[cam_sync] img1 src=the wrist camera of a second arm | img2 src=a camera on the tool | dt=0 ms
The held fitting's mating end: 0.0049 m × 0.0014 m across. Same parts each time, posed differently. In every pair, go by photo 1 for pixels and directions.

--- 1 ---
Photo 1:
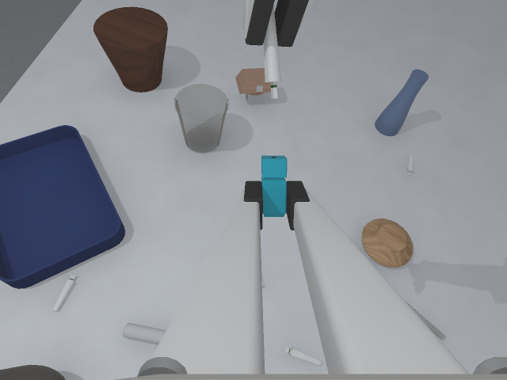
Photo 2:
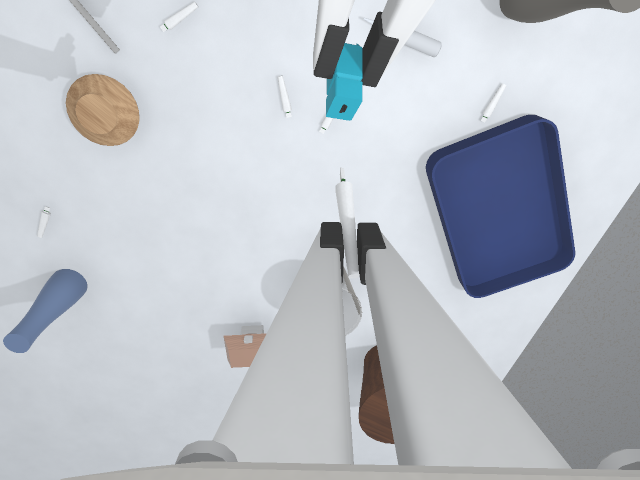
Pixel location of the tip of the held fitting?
[274, 98]
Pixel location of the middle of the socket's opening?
[273, 157]
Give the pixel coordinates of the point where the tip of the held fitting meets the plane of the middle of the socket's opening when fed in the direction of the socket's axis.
[273, 156]
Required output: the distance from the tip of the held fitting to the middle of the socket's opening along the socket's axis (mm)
23

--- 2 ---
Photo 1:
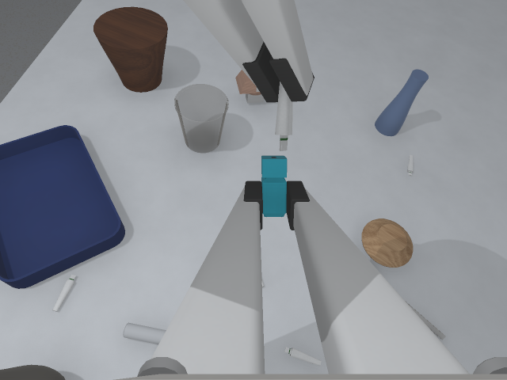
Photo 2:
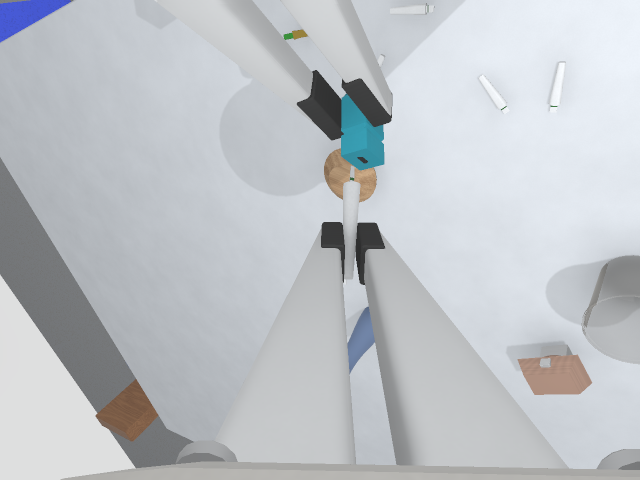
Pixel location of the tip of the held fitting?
[282, 150]
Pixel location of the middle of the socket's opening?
[273, 157]
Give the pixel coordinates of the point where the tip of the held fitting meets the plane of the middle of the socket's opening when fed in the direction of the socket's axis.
[282, 157]
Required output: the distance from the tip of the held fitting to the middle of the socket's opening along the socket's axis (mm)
3

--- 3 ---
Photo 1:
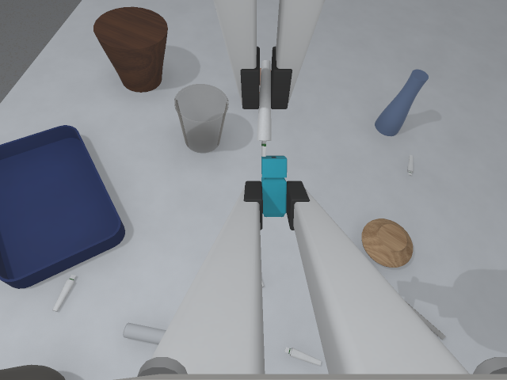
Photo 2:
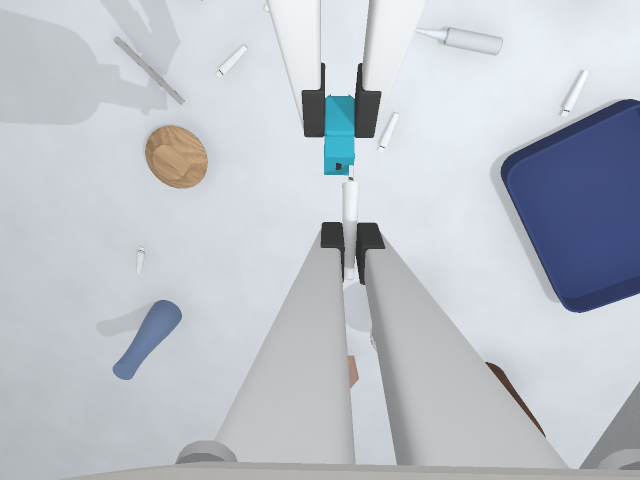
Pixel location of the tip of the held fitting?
[263, 156]
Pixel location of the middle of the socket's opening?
[273, 157]
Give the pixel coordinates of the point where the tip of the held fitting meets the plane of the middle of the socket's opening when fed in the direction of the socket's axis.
[263, 157]
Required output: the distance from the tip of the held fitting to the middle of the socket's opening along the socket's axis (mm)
0
